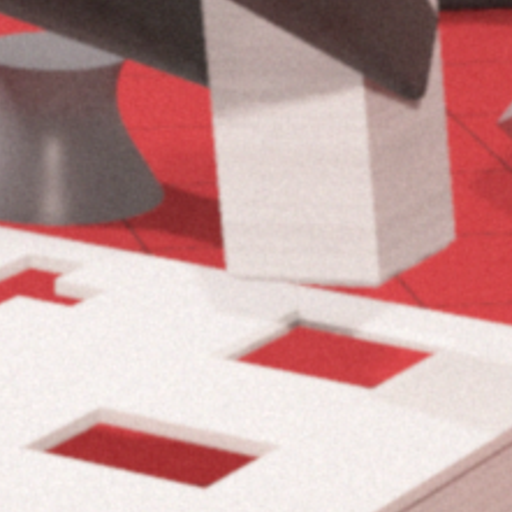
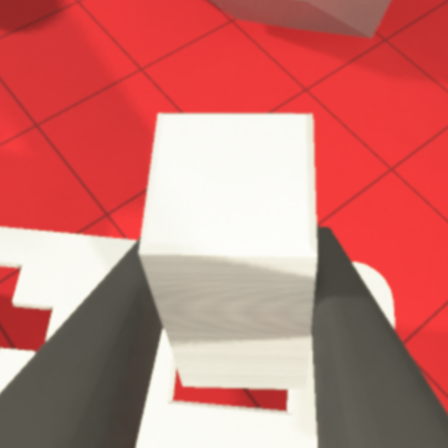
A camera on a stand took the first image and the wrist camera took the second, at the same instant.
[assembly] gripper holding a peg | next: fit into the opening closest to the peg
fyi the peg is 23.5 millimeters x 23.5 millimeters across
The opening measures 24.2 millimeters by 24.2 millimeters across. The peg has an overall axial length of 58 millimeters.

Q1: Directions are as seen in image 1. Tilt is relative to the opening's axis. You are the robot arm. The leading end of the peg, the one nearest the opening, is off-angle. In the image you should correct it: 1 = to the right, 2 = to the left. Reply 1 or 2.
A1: 2
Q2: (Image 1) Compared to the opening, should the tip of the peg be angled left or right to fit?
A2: Left.
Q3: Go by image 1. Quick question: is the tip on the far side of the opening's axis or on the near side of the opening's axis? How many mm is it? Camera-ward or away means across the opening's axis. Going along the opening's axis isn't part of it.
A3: Near side, 1.5 mm
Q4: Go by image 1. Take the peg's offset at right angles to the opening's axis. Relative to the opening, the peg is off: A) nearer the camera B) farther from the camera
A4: A
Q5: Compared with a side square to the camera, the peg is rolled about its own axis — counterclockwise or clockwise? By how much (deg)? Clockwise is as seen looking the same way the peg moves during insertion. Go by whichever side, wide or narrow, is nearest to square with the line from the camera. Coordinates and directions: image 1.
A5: Clockwise, 28 degrees
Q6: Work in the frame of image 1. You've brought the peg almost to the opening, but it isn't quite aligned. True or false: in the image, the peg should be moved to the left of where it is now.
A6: True
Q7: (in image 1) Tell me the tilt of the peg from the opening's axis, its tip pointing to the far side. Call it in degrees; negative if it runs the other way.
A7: -3
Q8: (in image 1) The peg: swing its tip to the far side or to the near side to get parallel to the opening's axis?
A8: Far side
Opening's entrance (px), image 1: (333, 348)
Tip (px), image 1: (342, 264)
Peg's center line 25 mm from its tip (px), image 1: (327, 88)
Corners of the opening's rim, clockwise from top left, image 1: (215, 355), (300, 311), (450, 341), (368, 387)
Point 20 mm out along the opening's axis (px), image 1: (338, 211)
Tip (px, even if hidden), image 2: (246, 329)
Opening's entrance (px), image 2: (234, 346)
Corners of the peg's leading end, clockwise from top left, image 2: (198, 279), (298, 281), (299, 385), (189, 382)
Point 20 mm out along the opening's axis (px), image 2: (242, 310)
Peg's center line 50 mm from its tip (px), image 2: (233, 203)
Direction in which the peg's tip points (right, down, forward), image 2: [0.05, 0.63, 0.78]
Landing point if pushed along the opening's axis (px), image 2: (241, 351)
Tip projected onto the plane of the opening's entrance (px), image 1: (339, 351)
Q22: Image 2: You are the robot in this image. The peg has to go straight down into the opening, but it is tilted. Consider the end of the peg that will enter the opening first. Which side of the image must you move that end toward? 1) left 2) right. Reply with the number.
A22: 1
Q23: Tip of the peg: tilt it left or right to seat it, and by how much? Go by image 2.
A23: Left by 7°
